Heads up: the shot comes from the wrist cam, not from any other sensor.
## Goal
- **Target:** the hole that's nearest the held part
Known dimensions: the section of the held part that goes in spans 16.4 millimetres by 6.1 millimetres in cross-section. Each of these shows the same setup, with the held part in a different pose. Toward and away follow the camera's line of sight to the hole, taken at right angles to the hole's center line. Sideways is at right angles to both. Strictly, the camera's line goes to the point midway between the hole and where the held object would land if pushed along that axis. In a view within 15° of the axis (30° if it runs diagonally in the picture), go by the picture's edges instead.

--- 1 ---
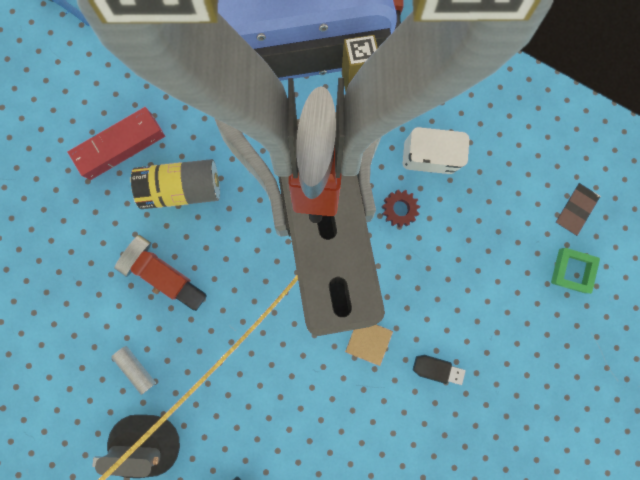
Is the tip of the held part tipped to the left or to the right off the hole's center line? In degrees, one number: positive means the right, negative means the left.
0.0

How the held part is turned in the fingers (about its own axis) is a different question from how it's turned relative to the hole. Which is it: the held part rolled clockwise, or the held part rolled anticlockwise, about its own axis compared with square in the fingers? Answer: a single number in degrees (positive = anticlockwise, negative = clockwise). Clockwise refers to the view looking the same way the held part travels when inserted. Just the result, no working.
-6.1

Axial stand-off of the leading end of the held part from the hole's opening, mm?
18.5 mm

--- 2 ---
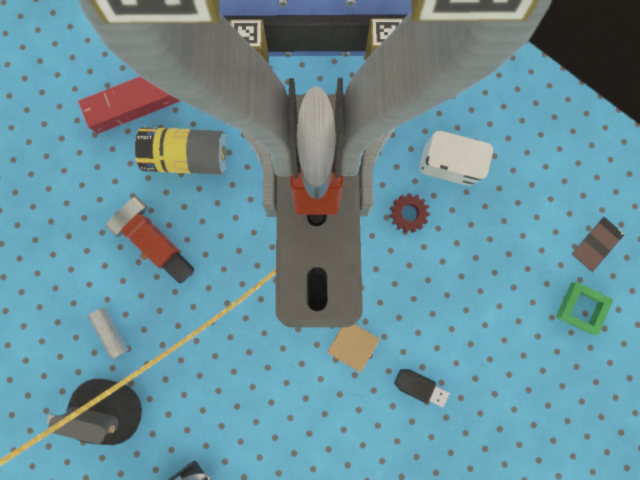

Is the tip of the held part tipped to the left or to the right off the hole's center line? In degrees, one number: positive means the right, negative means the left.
-0.1

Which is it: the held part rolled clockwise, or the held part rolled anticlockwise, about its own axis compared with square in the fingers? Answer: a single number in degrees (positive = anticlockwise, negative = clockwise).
0.0

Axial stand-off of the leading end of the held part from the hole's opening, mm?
0.5 mm

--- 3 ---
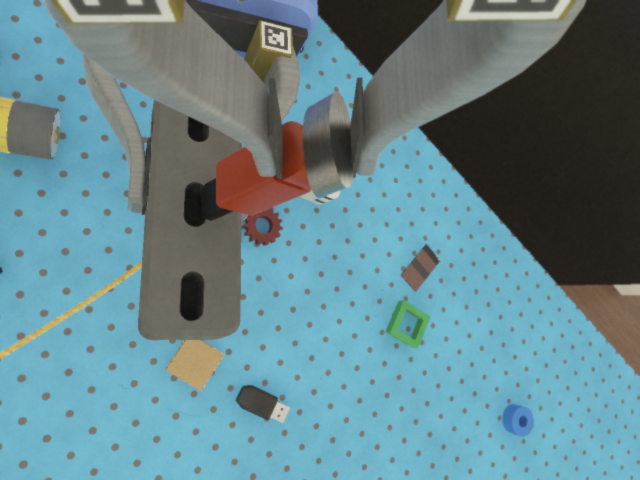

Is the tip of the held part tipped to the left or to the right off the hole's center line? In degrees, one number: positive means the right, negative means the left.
-22.0

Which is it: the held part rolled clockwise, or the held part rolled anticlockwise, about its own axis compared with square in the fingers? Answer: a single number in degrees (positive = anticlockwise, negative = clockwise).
4.4

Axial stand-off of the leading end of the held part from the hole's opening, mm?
2.7 mm

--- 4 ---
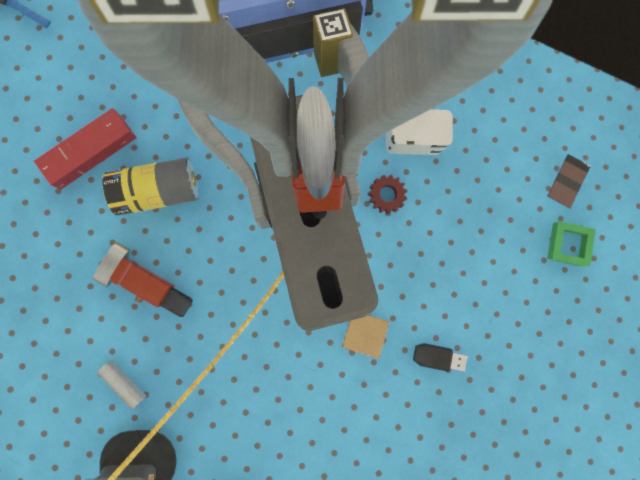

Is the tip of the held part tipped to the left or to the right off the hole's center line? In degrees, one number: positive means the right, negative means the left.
1.1

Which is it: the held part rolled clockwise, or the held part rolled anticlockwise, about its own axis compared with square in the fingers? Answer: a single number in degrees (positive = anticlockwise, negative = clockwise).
3.1

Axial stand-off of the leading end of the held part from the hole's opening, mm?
2.5 mm
